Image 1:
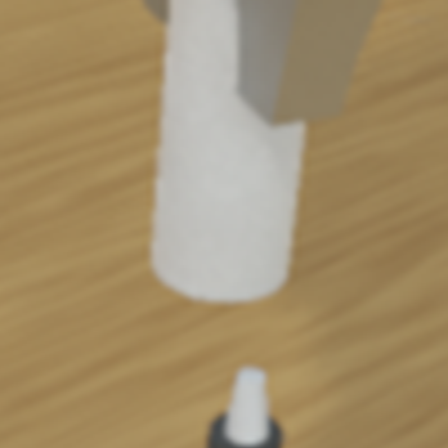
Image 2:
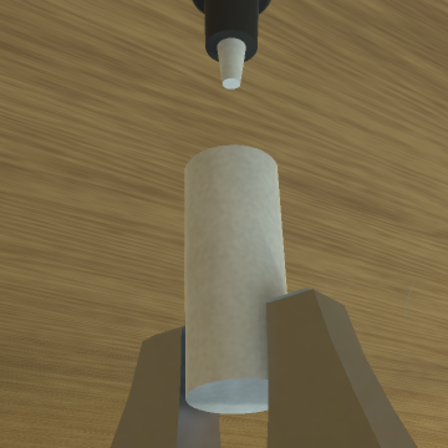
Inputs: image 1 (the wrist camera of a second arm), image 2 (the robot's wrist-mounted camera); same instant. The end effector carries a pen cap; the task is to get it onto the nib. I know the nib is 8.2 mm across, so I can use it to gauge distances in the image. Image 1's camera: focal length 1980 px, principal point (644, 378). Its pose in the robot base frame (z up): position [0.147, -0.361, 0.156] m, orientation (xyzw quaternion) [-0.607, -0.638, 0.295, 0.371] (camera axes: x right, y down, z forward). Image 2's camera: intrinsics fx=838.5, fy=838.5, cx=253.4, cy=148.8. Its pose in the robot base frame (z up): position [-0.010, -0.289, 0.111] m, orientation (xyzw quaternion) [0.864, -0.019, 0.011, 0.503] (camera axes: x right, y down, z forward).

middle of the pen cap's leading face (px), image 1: (220, 267)
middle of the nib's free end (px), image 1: (251, 376)
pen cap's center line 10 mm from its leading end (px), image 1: (228, 174)
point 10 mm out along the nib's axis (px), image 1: (260, 287)
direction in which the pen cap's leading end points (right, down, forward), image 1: [-0.20, 0.81, 0.55]
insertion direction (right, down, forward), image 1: [-0.19, 0.83, 0.52]
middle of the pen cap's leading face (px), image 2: (231, 169)
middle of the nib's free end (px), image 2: (231, 83)
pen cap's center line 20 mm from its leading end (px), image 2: (236, 310)
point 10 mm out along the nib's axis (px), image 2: (231, 144)
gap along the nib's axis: 11 mm
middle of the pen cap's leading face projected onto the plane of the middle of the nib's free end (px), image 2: (231, 101)
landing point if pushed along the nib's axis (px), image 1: (211, 369)
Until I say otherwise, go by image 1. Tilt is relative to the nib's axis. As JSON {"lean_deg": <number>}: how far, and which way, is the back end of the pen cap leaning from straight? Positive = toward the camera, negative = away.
{"lean_deg": 2.2}
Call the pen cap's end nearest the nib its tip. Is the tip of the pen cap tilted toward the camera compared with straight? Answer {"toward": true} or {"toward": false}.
{"toward": false}
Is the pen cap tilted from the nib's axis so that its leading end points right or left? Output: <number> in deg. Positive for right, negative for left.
-0.4
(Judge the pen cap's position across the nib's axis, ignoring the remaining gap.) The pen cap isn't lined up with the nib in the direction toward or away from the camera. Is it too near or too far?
Too far
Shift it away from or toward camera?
Toward
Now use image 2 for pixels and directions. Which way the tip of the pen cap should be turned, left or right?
It should be turned to the right.
